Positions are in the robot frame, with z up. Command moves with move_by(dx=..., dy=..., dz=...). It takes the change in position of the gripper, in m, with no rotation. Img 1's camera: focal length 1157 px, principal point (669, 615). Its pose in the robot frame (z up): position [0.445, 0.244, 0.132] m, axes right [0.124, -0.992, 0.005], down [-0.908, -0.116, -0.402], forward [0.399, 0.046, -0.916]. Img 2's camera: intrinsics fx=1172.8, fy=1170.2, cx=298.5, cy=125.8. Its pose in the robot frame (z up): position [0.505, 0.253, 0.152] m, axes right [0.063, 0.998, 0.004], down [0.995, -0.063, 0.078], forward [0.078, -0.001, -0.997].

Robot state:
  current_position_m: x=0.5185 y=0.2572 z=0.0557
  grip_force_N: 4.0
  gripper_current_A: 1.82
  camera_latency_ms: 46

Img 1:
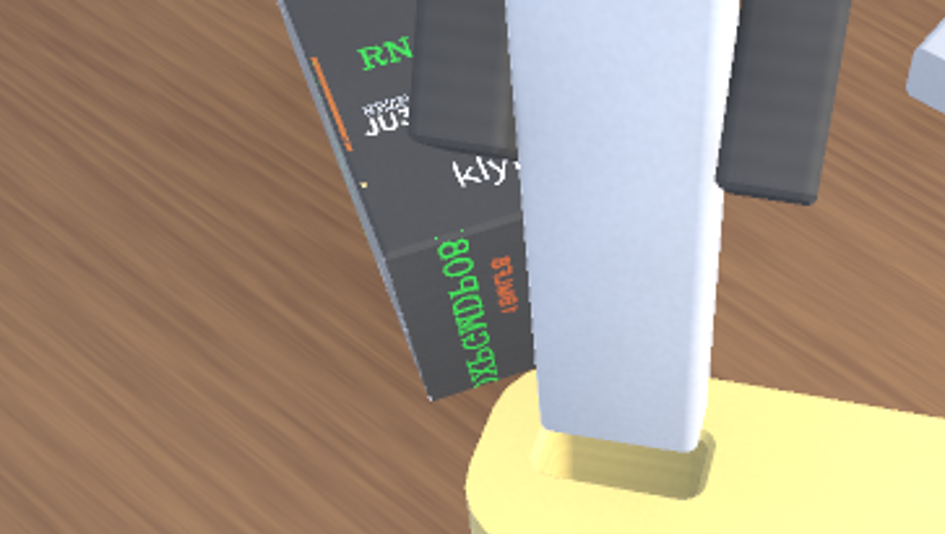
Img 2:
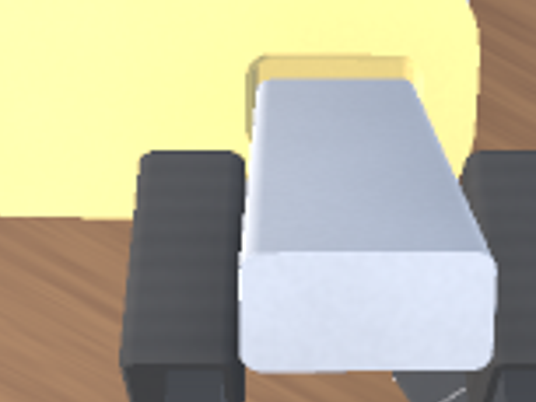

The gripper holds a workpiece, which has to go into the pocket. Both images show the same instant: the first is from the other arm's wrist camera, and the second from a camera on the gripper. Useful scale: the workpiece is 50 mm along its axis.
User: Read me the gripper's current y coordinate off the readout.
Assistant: 0.2572 m

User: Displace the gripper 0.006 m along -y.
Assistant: move_by(dx=0.0000, dy=-0.0060, dz=0.0000)
